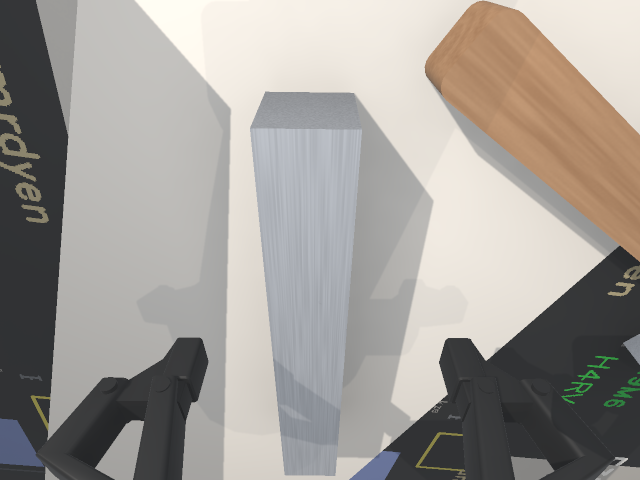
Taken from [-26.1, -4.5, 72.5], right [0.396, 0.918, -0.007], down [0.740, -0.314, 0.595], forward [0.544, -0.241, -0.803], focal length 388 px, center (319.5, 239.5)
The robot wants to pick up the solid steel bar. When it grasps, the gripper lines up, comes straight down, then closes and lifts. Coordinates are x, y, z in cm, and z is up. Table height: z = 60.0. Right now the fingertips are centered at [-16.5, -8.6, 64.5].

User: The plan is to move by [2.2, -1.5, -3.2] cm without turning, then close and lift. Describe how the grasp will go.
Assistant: It's held firmly, and lifts cleanly.
